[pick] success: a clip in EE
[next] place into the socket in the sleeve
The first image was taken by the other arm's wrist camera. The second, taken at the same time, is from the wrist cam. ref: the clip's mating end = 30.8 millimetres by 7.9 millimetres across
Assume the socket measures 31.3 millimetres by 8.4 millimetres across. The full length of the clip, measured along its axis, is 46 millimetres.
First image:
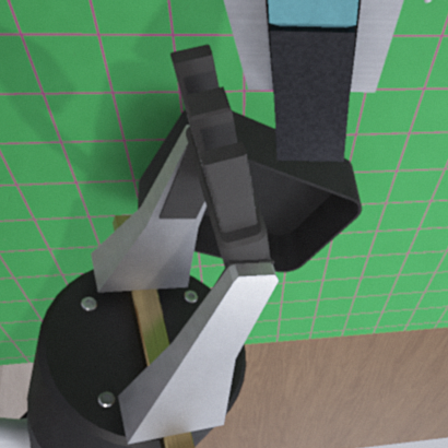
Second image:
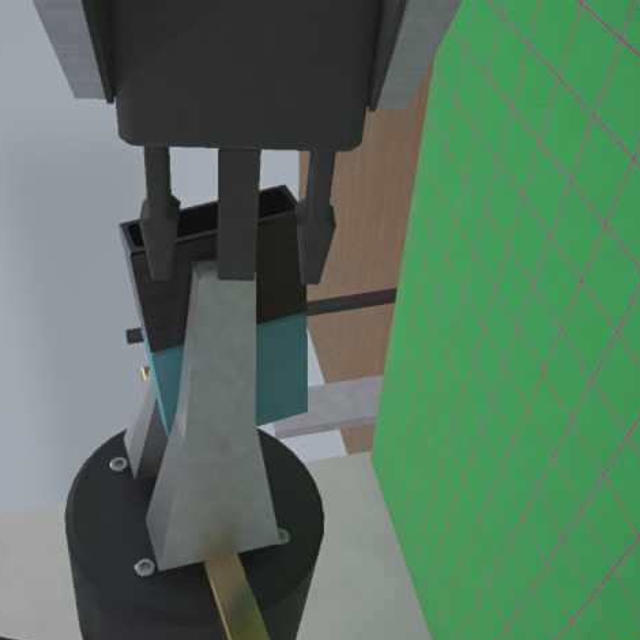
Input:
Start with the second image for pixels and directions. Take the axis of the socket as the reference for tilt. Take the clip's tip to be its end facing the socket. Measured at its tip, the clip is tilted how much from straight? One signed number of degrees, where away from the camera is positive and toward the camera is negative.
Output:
-2°
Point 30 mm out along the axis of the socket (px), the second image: [192, 56]
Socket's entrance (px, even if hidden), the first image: [311, 92]
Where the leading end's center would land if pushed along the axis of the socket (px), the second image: [236, 276]
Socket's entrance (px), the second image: [211, 217]
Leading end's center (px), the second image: [236, 268]
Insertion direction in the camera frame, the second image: [0.08, 0.71, 0.70]
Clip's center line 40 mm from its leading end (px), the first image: [232, 216]
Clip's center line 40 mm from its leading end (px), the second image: [243, 15]
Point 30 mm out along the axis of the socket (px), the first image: [310, 198]
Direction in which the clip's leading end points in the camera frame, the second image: [-0.02, 0.74, 0.68]
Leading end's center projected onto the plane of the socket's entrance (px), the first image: [205, 94]

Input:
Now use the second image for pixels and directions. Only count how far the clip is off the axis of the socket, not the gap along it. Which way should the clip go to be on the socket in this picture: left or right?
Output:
left

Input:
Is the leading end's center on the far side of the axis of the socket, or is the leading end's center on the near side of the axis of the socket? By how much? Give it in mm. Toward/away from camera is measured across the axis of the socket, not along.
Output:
Near side, 19.0 mm

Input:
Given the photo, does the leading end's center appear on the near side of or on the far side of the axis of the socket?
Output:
Near side
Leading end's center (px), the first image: [206, 101]

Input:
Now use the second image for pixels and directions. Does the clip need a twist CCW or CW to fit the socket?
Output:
It needs a 19° twist CCW.

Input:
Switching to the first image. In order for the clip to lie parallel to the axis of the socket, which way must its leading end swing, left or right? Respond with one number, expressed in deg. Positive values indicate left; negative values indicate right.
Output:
-1
